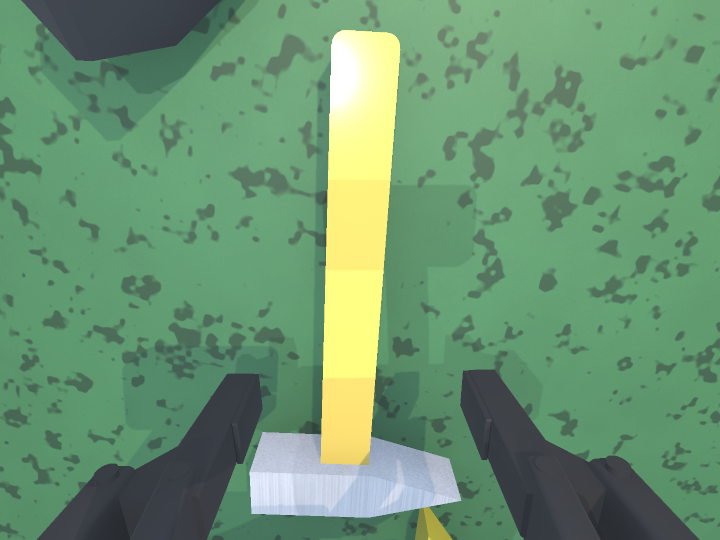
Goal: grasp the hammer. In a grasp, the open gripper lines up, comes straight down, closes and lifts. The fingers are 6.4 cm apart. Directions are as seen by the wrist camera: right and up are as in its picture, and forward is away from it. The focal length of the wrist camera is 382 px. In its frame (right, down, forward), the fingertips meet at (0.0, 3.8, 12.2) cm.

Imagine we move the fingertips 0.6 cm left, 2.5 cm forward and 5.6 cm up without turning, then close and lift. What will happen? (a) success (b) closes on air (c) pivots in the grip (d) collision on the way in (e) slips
c

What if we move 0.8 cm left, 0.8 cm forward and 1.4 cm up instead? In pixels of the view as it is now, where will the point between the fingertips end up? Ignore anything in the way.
(337, 340)

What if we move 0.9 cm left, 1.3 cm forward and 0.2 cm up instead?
(335, 373)

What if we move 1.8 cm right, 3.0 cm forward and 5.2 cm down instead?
(404, 496)

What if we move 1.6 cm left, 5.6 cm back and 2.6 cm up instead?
(269, 340)

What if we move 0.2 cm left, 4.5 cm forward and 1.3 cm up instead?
(355, 327)
